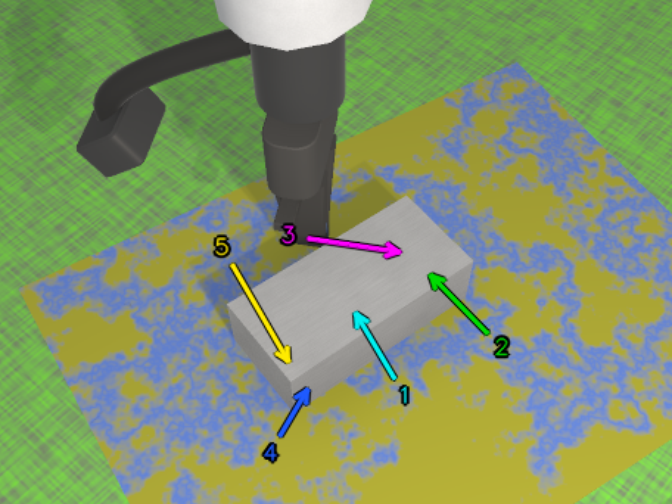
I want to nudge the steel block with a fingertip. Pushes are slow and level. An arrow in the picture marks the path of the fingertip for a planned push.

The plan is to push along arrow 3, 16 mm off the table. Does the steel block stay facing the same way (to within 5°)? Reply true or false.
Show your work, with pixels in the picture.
The push goes from (308, 238) to (398, 251).
In the picture, it goes mostly right.
The center of mass is at (352, 300).
The push's line passes above the center of mass.
Pushing right, above the center of mass, turns it clockwise.
Answer: false
